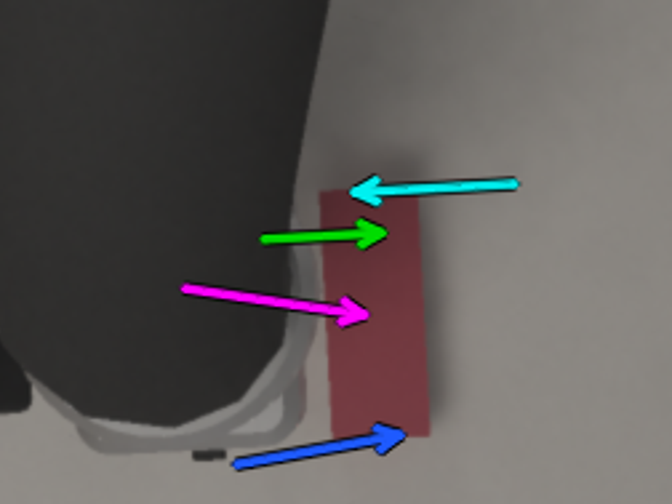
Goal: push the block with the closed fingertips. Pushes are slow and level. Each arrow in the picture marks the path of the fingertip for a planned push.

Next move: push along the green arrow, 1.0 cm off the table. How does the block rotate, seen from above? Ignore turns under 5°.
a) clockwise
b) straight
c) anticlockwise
a
